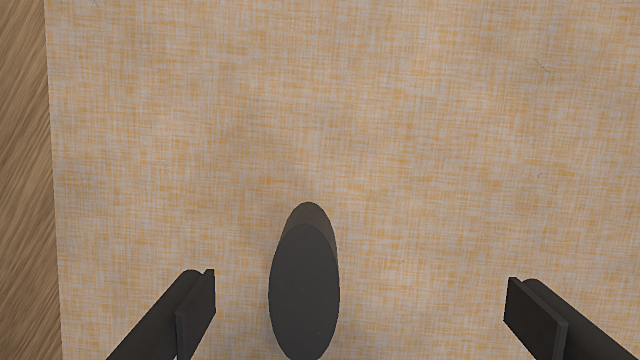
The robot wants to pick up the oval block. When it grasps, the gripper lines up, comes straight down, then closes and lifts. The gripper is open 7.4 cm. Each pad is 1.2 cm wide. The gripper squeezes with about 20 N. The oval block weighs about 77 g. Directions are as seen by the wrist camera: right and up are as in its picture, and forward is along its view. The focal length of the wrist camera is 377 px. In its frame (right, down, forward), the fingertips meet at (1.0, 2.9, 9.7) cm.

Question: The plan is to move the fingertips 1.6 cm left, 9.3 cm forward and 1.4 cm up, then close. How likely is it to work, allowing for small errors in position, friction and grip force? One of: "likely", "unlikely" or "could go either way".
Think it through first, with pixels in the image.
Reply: Open fingertips: (234, 209) and (382, 212)
Their height above the table: 2.8 cm
Way in: clear.
The fingers overlap it by 1.4 cm from their tips.
They meet a corner or a slope.
That's too steep for friction to hold.
Answer: unlikely

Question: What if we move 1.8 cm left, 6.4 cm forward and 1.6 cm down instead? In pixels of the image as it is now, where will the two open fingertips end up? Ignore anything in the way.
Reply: (215, 284) and (389, 288)

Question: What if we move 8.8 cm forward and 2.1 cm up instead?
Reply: (265, 195) and (416, 198)

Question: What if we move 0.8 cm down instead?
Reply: (215, 321) and (504, 329)

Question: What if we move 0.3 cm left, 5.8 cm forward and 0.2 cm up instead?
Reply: (248, 243) and (428, 247)

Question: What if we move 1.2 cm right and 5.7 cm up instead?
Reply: (262, 68) and (551, 75)

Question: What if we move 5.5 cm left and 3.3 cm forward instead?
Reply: (84, 262) and (297, 268)

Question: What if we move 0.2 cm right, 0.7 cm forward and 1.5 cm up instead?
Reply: (229, 227) and (499, 234)

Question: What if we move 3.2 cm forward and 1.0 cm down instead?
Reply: (241, 291) and (458, 297)
